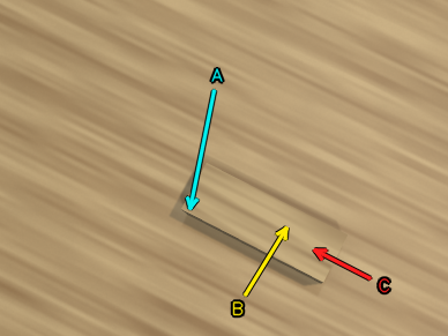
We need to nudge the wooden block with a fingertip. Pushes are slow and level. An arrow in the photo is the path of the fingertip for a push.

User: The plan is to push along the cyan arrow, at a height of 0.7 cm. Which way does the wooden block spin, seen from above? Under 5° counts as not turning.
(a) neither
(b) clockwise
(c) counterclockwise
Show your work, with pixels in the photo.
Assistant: The push goes from [214, 91] to [190, 207].
In the photo, it goes mostly down.
The center of mass is at [264, 224].
The push's line passes left of the center of mass.
Pushing down, left of the center of mass, turns it counterclockwise.
Answer: c
